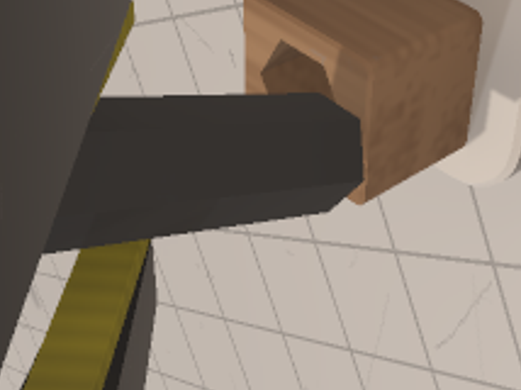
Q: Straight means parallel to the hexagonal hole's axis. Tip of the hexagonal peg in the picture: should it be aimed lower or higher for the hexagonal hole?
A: higher
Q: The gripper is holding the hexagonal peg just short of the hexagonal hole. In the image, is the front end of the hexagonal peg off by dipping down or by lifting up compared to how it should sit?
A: down
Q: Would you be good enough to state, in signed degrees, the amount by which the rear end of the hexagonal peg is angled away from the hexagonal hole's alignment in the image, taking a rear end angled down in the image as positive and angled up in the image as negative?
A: -16°
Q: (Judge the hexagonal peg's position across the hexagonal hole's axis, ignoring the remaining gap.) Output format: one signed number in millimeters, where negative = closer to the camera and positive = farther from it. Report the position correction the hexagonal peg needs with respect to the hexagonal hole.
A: 7
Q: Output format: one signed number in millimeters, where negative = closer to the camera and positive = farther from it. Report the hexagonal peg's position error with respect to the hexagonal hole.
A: -7
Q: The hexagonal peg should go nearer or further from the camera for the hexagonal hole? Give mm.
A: Further, 7 mm.
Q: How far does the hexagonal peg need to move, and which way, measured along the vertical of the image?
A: 6 mm toward the top
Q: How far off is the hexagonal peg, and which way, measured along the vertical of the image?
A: 6 mm toward the bottom
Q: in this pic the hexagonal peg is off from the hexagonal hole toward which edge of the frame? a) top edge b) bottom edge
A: b
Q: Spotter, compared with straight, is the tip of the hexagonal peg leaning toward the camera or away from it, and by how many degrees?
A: Away from the camera, 13°
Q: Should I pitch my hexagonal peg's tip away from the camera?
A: No.
